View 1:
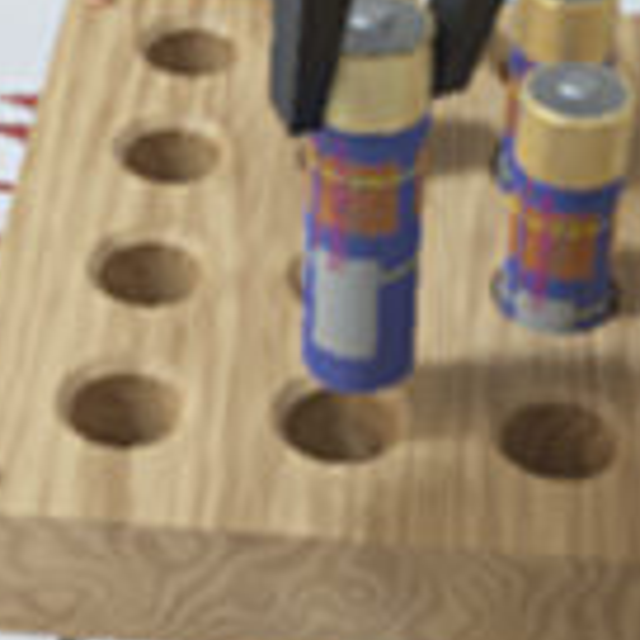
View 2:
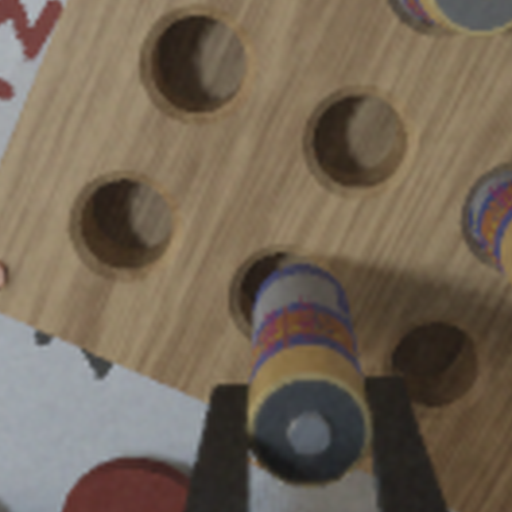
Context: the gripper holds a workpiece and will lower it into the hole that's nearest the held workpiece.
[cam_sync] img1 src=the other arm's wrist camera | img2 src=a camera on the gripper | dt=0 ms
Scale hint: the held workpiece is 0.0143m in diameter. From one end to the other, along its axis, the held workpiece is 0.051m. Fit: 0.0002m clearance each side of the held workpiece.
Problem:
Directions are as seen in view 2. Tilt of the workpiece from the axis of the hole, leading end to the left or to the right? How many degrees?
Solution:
right, 1.1°
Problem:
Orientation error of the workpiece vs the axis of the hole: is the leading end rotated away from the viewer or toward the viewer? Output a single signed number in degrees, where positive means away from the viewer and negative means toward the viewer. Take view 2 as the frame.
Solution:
-0.6
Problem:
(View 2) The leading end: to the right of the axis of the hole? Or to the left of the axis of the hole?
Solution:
right
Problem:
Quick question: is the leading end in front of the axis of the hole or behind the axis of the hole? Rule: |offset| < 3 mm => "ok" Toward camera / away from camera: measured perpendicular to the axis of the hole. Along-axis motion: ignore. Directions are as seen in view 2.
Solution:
ok
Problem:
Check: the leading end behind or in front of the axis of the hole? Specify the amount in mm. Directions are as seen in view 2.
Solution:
in front, 0.6 mm
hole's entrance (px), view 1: (340, 415)
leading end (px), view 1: (358, 356)
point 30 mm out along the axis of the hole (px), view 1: (349, 227)
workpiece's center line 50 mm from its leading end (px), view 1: (371, 21)
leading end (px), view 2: (301, 308)
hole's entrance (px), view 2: (284, 299)
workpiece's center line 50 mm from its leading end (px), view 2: (309, 432)
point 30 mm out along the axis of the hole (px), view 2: (289, 357)
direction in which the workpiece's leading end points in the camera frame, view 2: [0.00, -0.29, 0.96]
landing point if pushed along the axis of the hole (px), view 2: (299, 294)
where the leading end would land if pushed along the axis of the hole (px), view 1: (355, 407)
